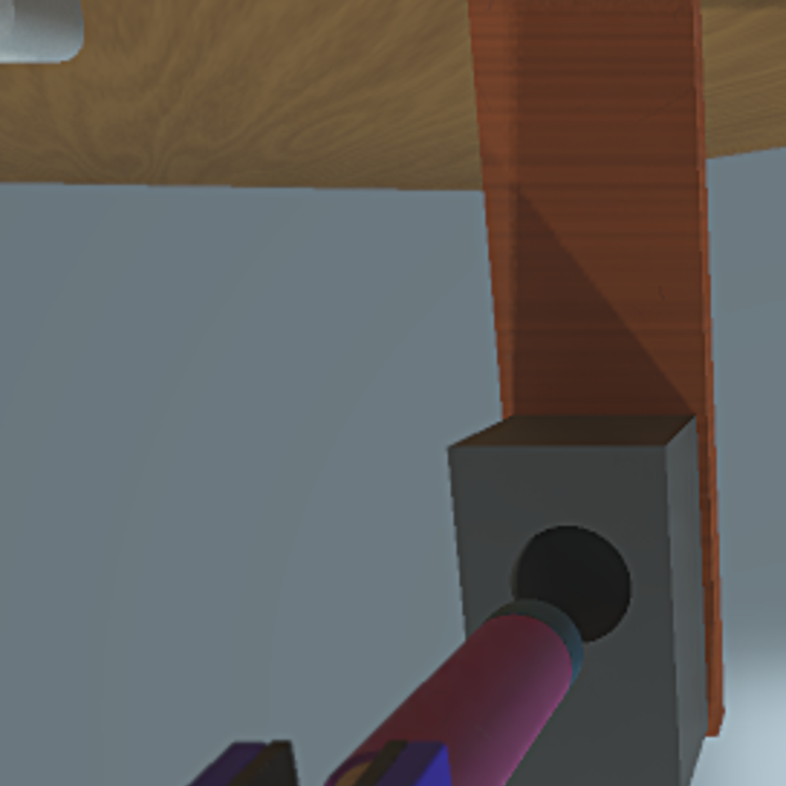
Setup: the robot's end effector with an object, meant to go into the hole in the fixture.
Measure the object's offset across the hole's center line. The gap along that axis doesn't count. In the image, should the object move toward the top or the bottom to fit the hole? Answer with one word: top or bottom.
top
